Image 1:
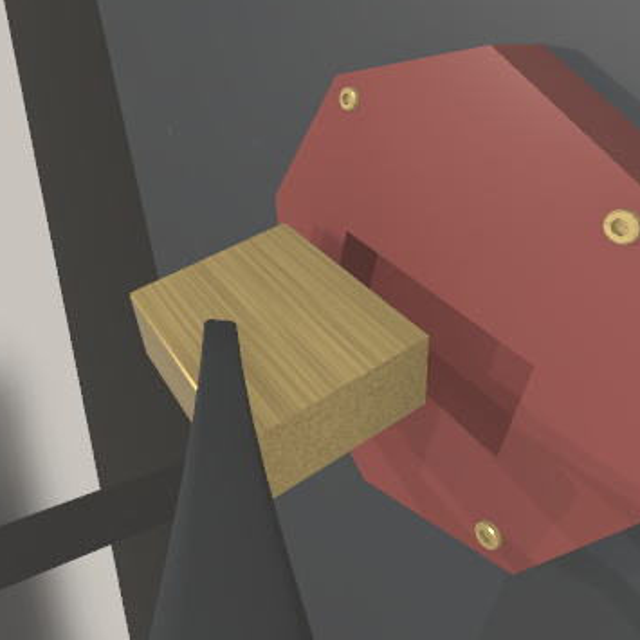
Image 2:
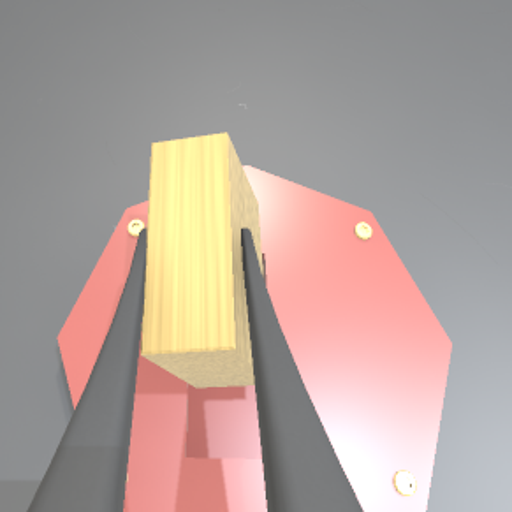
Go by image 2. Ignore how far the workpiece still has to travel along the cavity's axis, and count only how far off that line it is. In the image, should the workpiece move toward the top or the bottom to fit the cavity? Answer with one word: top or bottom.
bottom
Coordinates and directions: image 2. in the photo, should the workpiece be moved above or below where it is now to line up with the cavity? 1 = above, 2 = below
2
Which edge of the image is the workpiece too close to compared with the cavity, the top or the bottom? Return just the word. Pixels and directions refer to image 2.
top
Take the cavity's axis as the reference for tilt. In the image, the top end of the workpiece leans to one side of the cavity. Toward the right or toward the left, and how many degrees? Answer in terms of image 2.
Toward the left, 15°
